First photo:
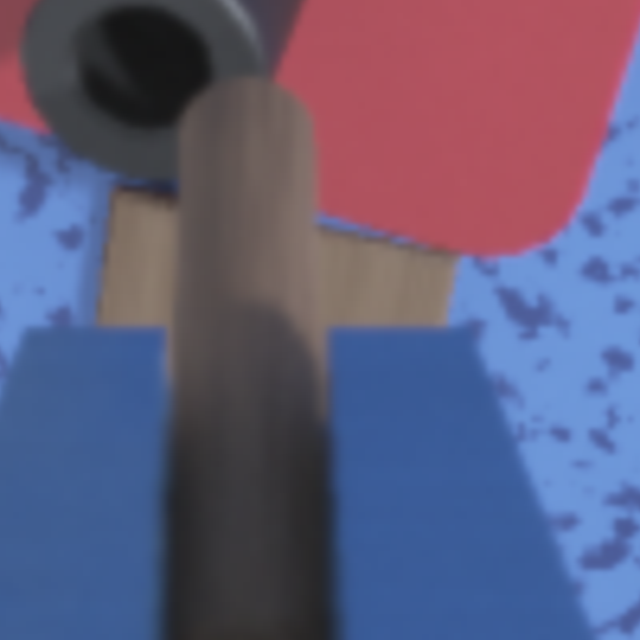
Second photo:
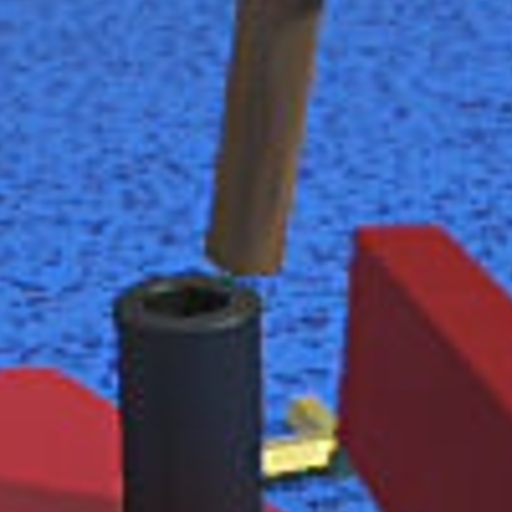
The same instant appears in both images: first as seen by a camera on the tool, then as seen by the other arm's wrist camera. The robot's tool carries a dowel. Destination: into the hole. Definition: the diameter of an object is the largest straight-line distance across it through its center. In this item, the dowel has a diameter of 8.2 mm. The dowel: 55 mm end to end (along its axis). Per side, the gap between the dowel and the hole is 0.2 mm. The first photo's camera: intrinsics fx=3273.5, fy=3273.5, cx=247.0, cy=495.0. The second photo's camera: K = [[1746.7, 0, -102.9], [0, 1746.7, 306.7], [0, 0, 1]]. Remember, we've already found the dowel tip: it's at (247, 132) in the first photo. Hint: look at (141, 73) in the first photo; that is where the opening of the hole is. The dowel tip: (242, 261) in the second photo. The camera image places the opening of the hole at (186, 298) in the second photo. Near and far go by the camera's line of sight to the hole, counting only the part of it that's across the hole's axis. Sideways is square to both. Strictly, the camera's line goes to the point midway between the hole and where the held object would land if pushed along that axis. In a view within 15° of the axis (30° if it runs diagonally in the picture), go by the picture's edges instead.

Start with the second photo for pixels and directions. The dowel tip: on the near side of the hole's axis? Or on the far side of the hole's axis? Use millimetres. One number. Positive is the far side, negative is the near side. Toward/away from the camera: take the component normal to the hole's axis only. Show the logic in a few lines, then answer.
The second photo: tip at (242, 261), hole at (186, 298)
The first photo: tip at (247, 132), hole at (141, 73)
Let g be the gap along the axis, d the offset away from the second photo's camera, and s the offset to the right in the second photo
s ≈ 6.0 mm
In the second photo it looks 3.7 mm out along the axis: 0.92 g + 0.4 d - 0.01 s = 3.7
In the first photo it looks 7.3 mm across the axis (right is positive): -0.9 d + 0.43 s = 7.3
Solving: g = 6.4 mm, d = -5.2 mm
=> -5.2
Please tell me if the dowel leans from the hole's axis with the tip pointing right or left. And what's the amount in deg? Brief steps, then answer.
Tip at (242, 261)
20 mm back along its center line: (267, 85)
If it were straight, that would be at (238, 75)
The difference has a component of 27.9 px right
At about 10.29 px/mm, that's 27.9 / 10.29 = 2.7 mm
Its back end leans asin(2.7 / 20) = 8° that way, so its tip points left
=> left, 8°
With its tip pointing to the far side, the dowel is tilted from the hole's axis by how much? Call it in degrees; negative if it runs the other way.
7
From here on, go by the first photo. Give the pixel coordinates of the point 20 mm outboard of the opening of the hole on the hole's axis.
(69, 231)
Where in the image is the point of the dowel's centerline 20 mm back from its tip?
(247, 305)
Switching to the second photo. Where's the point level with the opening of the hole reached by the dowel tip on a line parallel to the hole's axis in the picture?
(243, 316)
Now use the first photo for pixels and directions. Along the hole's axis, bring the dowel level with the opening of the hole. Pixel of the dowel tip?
(266, 84)
